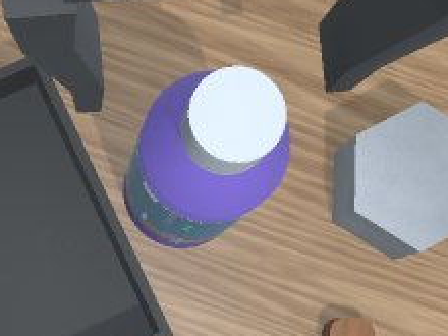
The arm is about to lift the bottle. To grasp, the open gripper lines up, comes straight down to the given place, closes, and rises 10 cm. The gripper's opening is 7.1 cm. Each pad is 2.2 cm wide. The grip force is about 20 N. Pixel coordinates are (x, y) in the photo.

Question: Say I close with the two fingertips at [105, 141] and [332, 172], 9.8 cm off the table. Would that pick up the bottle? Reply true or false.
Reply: true
